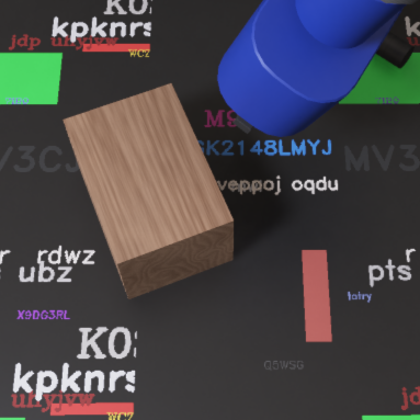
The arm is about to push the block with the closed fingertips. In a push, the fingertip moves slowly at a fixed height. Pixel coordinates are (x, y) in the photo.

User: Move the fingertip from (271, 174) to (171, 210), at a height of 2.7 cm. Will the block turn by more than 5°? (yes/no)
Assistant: yes

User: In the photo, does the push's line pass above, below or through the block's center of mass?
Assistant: Below it

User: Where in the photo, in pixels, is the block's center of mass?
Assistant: (150, 191)
